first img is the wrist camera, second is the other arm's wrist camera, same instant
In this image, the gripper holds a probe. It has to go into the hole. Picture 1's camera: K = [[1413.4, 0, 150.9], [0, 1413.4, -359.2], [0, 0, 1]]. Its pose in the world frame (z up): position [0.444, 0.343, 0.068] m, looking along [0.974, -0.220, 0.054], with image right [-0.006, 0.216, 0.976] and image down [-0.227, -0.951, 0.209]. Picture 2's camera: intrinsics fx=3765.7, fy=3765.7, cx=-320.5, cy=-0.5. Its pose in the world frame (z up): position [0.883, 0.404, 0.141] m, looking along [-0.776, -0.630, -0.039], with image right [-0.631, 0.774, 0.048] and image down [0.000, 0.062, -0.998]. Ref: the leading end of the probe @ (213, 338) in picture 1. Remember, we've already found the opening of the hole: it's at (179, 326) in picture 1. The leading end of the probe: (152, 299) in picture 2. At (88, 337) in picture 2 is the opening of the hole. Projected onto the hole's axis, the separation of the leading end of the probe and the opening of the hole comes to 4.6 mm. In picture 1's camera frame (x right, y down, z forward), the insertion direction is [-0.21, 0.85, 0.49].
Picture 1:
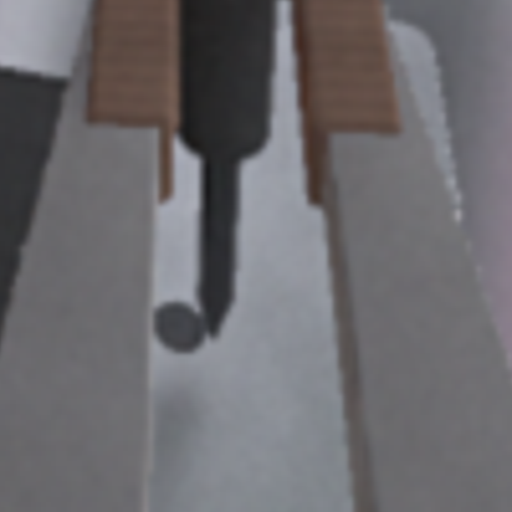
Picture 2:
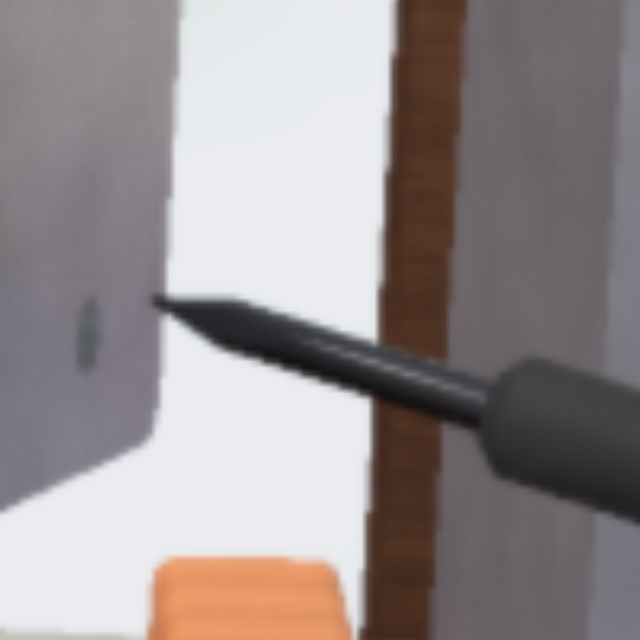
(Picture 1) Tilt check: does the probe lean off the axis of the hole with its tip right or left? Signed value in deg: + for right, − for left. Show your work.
Tip at (213, 338)
30 mm back along its center line: (221, 154)
If it were straight, that would be at (274, 176)
The difference has a component of 57.8 px left
At about 9.01 px/mm, that's 57.8 / 9.01 = 6.4 mm
Its tail end leans asin(6.4 / 30) = 12° that way, so its tip points right
So: 12
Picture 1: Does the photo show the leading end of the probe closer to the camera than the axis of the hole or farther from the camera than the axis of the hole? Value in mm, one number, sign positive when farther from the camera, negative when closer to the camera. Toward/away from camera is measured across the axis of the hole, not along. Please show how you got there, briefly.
Picture 1: tip at (213, 338), hole at (179, 326)
Picture 2: tip at (152, 299), hole at (88, 337)
Let g be the gap along the axis, d the offset away from picture 1's camera, and s the offset to the right in picture 1
s ≈ 4.4 mm
In picture 1 it looks 0.4 mm out along the axis: 0.59 g + 0.8 d - 0.02 s = 0.4
In picture 2 it looks 5.4 mm out along the axis: 0.96 g - 0.27 d + 0.04 s = 5.4
Solving: g = 4.6 mm, d = -2.8 mm
So: -2.8
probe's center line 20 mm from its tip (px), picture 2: (361, 366)
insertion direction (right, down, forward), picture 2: [-0.92, -0.06, 0.38]
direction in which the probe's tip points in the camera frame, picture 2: [-0.86, -0.26, 0.43]
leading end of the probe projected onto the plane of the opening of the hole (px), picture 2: (102, 294)
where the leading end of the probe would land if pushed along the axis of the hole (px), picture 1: (205, 360)
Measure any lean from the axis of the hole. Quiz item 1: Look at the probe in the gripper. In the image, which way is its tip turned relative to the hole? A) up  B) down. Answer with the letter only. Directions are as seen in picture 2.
A
